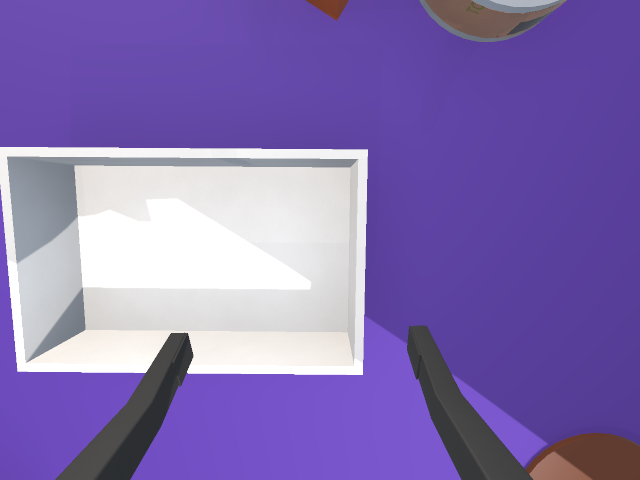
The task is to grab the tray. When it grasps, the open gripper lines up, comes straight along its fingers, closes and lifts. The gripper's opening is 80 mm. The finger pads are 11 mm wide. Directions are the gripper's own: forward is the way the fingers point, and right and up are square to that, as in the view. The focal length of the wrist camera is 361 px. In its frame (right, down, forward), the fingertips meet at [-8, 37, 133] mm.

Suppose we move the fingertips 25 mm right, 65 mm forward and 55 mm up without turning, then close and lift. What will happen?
A finger hits the tray on the way in.

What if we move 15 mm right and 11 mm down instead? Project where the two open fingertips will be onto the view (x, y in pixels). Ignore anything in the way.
[235, 365] and [444, 359]
